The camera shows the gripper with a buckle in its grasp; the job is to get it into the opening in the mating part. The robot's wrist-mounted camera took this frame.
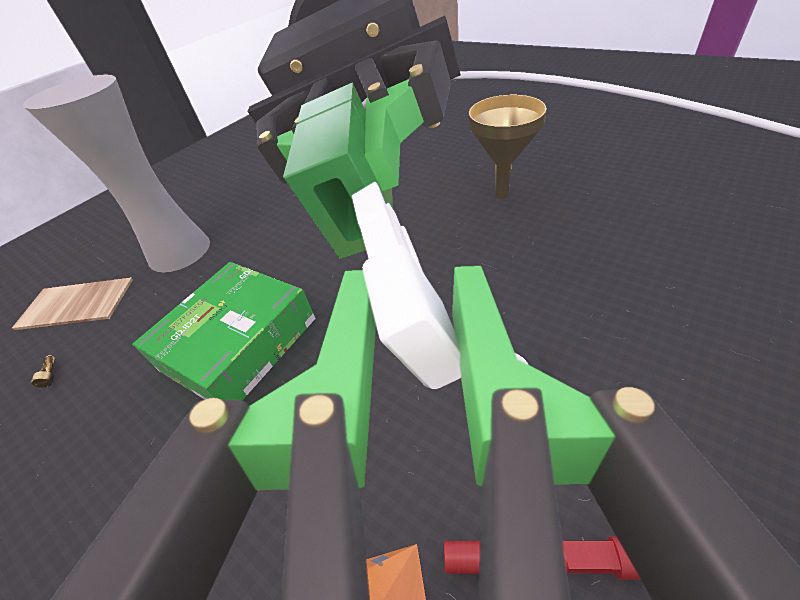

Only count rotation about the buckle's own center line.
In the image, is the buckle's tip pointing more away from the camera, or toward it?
Away

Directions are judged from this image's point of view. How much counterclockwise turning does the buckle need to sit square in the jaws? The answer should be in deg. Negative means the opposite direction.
-24

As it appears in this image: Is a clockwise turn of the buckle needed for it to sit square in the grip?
Yes

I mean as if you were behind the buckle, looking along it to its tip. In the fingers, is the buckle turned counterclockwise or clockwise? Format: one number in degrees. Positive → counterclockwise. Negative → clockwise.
24

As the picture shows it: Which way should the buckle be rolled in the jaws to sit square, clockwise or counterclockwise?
Clockwise
